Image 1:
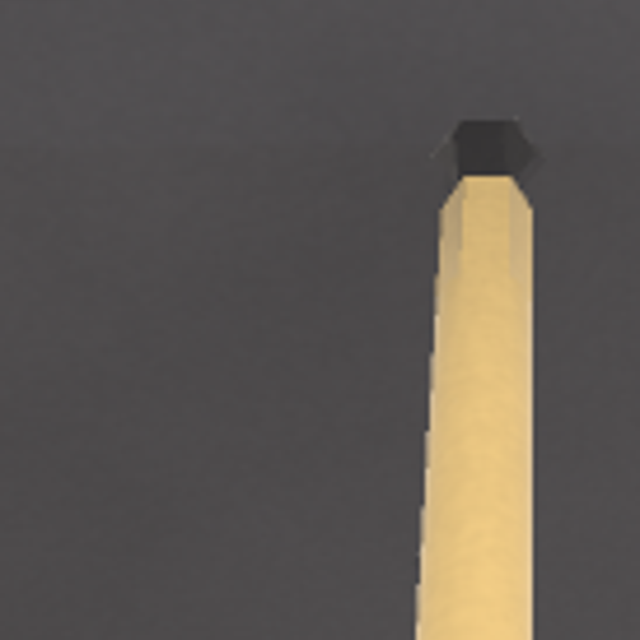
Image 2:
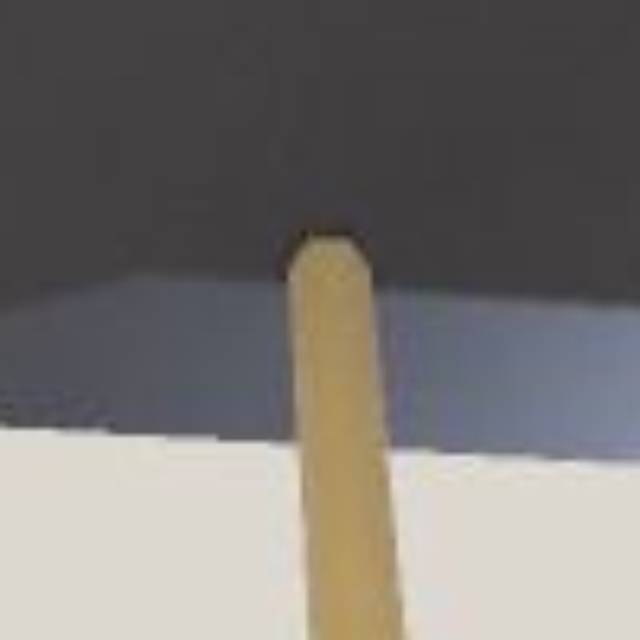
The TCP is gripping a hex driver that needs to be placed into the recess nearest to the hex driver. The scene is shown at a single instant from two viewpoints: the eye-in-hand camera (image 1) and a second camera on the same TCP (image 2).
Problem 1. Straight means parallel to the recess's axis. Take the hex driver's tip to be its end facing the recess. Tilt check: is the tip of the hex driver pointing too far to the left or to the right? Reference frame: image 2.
left
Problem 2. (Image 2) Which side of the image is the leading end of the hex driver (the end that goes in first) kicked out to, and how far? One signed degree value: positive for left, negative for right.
7°
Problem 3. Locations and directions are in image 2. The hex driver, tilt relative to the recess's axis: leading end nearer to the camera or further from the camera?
Nearer
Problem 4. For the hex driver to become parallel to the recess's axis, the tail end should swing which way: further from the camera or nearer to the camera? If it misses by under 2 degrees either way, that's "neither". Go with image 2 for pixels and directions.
Nearer
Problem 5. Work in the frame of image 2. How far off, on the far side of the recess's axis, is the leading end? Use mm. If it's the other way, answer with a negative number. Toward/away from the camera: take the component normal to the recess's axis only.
-0.9
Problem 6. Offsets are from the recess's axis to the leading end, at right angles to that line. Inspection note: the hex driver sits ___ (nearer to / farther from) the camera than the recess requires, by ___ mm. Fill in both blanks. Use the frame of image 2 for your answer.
Nearer to, 0.9 mm
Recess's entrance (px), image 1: (486, 160)
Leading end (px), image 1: (487, 206)
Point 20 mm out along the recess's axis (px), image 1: (517, 424)
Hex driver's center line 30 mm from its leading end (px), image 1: (476, 566)
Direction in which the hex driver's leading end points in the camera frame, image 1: [0.00, -0.48, 0.88]
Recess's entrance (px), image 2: (328, 268)
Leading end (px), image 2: (328, 268)
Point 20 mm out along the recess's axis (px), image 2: (309, 382)
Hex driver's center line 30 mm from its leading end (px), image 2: (349, 539)
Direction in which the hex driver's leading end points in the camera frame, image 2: [-0.01, -0.63, 0.78]
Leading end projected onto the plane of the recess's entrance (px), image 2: (331, 253)
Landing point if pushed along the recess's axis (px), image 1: (483, 173)
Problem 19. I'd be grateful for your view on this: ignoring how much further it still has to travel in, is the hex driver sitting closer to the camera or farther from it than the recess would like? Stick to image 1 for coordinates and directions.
farther
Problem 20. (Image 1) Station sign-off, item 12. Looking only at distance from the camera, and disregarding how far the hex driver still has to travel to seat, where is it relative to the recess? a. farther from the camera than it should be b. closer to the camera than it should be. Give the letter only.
a
